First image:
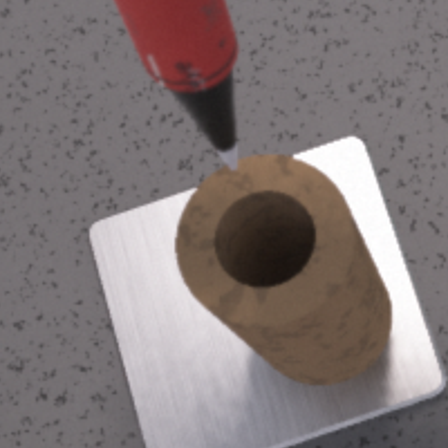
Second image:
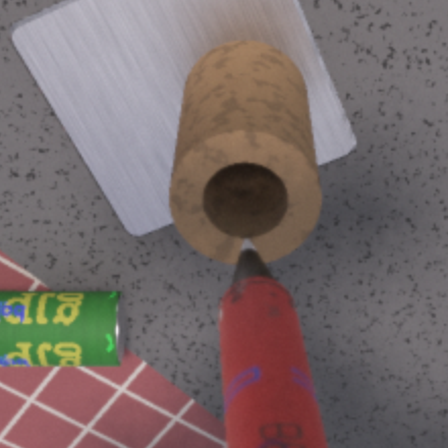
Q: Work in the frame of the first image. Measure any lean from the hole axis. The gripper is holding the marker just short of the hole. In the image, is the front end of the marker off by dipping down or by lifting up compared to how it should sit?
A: down
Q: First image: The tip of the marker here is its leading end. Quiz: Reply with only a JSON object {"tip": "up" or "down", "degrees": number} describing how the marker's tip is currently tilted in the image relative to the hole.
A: {"tip": "down", "degrees": 8}
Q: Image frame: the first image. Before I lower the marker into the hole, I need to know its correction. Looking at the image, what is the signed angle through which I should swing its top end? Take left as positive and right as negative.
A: 4°
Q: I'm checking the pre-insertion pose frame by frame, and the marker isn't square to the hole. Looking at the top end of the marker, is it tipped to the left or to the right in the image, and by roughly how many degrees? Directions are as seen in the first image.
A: To the right, about 4°
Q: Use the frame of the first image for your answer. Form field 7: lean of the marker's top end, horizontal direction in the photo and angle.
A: Right, 4°
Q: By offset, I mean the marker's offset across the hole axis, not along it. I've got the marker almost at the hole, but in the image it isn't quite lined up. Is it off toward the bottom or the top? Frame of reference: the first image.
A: top
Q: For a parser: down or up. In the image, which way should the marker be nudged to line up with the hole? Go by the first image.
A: down
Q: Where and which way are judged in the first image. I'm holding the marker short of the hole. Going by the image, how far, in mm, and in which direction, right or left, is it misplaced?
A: 0.6 mm, right
